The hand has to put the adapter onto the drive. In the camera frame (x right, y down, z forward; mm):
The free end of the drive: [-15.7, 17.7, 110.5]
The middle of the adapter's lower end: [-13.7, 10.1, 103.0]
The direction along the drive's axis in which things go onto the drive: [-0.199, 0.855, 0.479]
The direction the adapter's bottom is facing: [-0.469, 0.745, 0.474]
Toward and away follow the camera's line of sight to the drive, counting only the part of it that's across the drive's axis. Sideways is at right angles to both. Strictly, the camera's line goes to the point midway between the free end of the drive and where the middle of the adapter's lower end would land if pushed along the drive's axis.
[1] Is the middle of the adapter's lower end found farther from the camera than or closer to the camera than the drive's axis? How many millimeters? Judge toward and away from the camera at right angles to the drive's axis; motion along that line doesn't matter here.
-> 2.9 mm closer
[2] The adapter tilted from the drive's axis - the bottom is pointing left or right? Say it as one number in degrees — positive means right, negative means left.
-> -16
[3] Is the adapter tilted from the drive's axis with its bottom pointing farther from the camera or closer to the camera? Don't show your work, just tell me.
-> Farther
